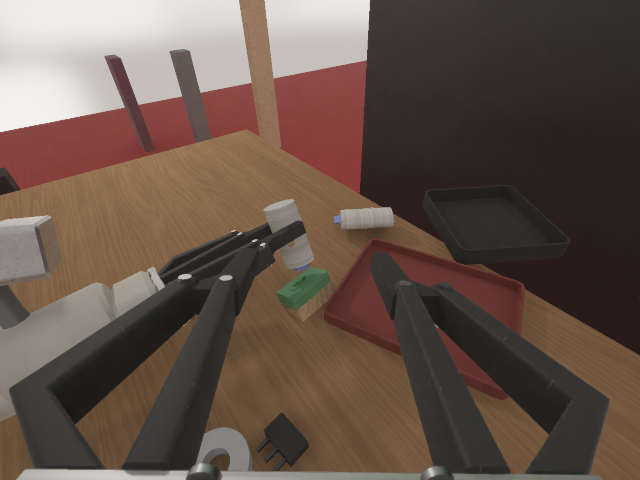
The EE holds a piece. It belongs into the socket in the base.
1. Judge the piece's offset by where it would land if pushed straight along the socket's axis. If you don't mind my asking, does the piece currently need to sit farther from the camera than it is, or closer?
closer
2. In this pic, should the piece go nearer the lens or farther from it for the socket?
Nearer
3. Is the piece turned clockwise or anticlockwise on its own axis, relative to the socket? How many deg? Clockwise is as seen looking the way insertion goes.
Unclear from this view: somewhere between 49° clockwise and 17° clockwise. I'd look again from closer, or from another side.
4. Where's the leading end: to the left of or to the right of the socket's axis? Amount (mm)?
right, 7.0 mm
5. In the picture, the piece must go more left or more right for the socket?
More left
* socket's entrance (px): (299, 282)
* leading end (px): (302, 269)
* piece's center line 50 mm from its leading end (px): (284, 221)
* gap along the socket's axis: 5.9 mm
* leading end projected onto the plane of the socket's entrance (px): (304, 274)
